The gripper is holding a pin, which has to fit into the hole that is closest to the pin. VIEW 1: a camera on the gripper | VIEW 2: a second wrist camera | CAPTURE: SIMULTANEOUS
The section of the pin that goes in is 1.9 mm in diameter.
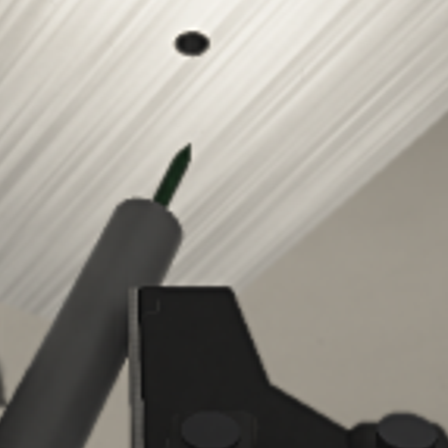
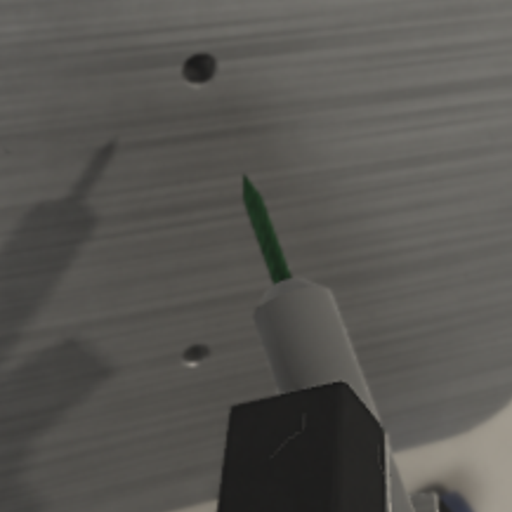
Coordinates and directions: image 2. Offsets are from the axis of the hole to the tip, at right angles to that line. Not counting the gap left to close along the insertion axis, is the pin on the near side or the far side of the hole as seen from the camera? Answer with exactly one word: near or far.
far
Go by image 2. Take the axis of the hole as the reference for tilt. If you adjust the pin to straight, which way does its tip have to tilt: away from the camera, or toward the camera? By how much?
Away from the camera, 20 degrees
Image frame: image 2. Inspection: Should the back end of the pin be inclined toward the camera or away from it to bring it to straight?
The back end should be inclined 20° toward the camera.
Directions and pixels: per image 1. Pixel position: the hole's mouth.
[192, 44]
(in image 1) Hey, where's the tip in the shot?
[190, 143]
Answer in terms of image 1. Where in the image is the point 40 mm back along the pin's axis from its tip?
[54, 409]
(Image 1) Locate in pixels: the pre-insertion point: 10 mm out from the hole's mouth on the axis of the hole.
[193, 103]
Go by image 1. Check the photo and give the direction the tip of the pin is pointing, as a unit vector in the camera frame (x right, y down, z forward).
[0.35, -0.52, 0.78]
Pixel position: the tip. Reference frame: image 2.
[243, 175]
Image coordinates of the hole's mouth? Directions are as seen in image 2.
[200, 70]
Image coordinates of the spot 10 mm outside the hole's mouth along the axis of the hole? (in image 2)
[227, 125]
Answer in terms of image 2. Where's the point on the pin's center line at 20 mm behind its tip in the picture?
[310, 357]
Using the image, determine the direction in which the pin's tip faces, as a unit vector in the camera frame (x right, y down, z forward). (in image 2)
[-0.35, -0.89, 0.30]
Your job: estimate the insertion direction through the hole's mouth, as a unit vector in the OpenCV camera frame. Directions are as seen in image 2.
[-0.38, -0.70, 0.61]
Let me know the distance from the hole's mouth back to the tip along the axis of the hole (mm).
17.0 mm
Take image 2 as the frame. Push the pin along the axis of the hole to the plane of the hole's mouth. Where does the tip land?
[196, 78]
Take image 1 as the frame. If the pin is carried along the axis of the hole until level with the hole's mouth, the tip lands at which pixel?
[187, 39]
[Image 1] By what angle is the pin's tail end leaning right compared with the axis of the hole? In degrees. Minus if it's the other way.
-19
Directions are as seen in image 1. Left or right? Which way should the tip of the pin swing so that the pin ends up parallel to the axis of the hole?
Left
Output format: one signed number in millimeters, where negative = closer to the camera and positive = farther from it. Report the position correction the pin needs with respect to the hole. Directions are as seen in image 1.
0.9
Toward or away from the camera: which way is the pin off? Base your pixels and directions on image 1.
Toward the camera
